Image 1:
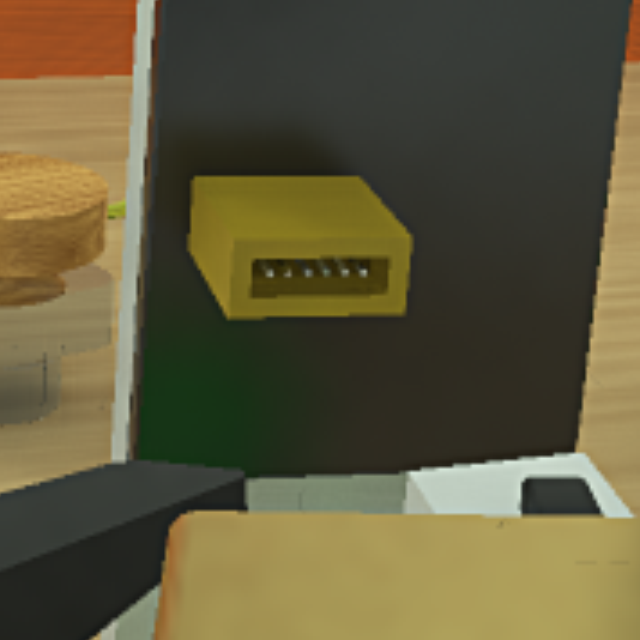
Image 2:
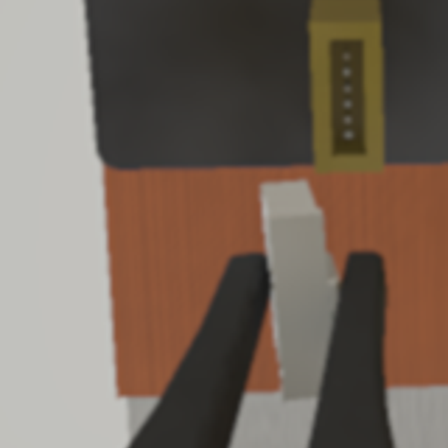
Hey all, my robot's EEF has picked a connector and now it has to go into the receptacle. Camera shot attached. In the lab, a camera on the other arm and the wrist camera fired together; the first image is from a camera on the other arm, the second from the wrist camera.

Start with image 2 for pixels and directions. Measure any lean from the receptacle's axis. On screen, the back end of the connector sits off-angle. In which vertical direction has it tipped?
Up
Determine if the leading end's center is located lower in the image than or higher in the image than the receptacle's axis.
Lower
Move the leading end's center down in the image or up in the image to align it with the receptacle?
Up
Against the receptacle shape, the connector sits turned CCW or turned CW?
CCW
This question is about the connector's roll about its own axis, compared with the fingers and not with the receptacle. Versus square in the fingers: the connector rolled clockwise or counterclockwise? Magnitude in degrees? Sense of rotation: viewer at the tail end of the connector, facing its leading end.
Counterclockwise, 1°
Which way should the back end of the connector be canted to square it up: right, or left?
It should be canted left.
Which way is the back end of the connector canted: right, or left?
It's canted right.
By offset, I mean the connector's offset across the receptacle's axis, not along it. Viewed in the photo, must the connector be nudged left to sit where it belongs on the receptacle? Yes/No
No
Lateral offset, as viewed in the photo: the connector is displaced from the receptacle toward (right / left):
Left
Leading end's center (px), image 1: (492, 482)
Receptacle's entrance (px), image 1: (320, 277)
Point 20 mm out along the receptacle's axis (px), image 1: (364, 339)
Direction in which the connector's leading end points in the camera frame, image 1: [-0.25, -0.37, 0.90]
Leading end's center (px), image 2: (290, 259)
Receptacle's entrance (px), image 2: (347, 98)
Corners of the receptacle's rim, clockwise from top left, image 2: (328, 39), (363, 39), (366, 155), (331, 156)
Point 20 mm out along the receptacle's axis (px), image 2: (347, 130)
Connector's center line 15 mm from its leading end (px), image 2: (299, 297)
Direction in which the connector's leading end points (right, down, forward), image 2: [-0.23, -0.26, 0.94]
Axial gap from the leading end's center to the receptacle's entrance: 69.2 mm
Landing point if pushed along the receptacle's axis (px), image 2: (306, 114)
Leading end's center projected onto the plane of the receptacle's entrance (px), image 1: (306, 230)
